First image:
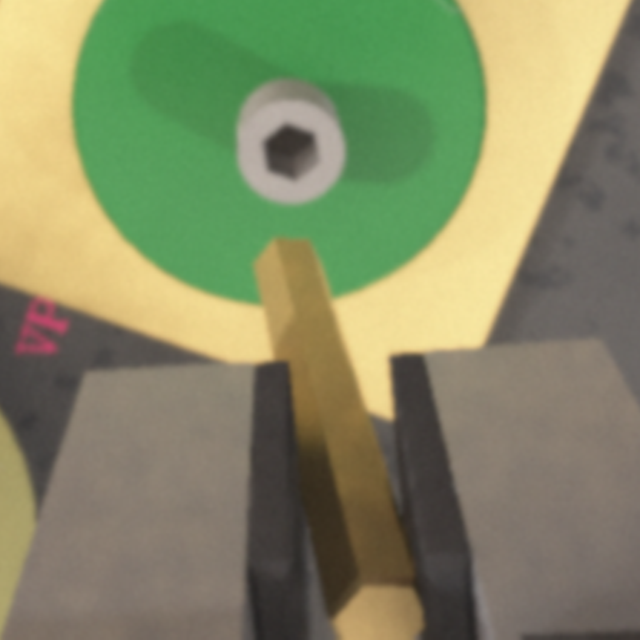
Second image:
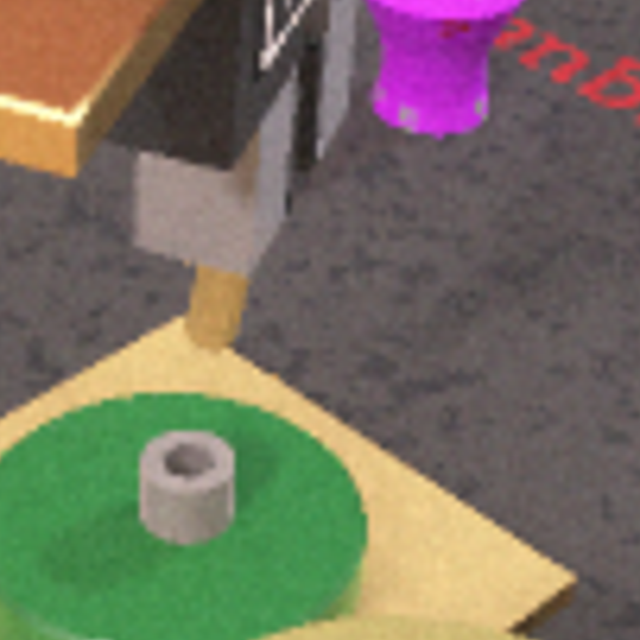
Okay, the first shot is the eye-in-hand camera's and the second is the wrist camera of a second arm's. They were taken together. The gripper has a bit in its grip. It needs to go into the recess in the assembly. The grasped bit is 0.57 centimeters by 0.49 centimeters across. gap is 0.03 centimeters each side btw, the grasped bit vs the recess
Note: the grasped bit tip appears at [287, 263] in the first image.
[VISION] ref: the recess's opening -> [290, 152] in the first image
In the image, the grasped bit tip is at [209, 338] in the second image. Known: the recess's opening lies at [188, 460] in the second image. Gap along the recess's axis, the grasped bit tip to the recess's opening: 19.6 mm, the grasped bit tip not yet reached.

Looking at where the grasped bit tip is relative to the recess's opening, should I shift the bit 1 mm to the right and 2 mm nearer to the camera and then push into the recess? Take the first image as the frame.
No. Swing the bit's tail end 6 degrees to the left and 7 degrees nearer to the camera, pivoting on its tip. Turn it 13 degrees clockwise, as seen from its tail end. Then make that move, and guide it straight in.
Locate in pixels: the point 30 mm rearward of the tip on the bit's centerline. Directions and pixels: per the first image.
[369, 577]
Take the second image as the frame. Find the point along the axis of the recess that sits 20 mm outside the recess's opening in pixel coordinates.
[192, 323]
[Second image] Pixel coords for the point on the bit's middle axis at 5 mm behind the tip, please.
[217, 301]
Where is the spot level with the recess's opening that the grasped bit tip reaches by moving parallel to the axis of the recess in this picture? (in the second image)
[203, 472]
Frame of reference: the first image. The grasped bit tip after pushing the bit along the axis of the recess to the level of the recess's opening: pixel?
[281, 175]
